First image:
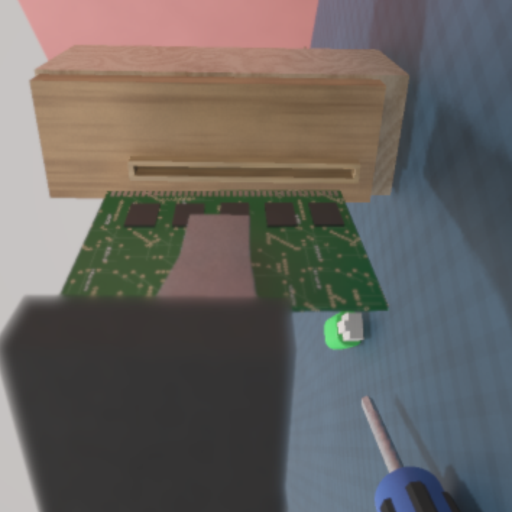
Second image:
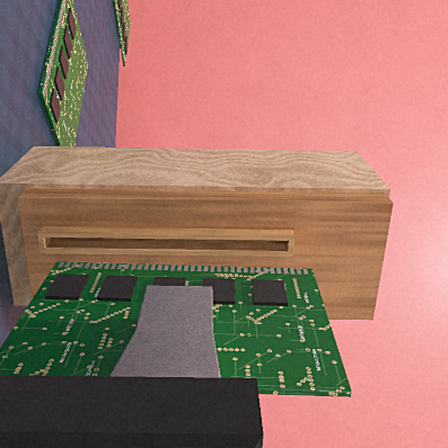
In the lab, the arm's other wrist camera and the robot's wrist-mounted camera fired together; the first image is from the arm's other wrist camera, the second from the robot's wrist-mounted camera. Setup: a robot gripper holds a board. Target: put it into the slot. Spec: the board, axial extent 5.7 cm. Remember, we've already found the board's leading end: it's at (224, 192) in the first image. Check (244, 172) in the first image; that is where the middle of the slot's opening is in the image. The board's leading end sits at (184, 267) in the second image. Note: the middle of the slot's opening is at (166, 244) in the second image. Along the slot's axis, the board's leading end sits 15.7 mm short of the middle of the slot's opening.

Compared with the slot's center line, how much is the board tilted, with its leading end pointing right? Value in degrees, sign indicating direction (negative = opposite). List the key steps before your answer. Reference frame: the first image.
Leading end at (224, 192)
10 mm back along its center line: (224, 207)
If it were straight, that would be at (223, 206)
The difference has a component of 1.0 px right
At about 3.14 px/mm, that's 1.0 / 3.14 = 0.3 mm
Its rear end leans asin(0.3 / 10) = 2° that way, so its leading end points left
Final answer: -2
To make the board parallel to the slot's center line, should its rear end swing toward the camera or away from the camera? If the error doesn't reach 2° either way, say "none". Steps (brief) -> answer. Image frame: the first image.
If it were straight, the board would be seen about 28° from end-on
It's seen about 29° from end-on
Its rear end leans 29 - 28 = 1° away from the camera, so its leading end points toward the camera
Final answer: none
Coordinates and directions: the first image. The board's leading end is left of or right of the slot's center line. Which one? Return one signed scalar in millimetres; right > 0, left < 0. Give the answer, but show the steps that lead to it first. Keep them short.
Leading end at (224, 192), slot at (244, 172)
Gap along the axis ≈ 15.7 mm
Pushed straight in, it lands at (226, 172)
Its miss has a component of 17.7 px left
Scale that way ≈ 2.73 px/mm
Offset = 17.7 / 2.73 = 6.5 mm
Final answer: -6.5
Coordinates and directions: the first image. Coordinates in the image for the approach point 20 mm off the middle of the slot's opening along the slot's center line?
(244, 198)
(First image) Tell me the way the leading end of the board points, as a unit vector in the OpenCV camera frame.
[-0.03, -0.45, 0.89]
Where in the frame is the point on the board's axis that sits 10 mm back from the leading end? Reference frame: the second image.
(181, 282)
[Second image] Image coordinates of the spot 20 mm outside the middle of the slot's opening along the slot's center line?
(161, 273)
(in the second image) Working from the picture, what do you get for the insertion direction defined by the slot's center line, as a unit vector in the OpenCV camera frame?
[0.00, -0.43, 0.90]
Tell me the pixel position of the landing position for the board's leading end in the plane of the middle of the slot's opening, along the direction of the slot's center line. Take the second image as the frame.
(186, 244)
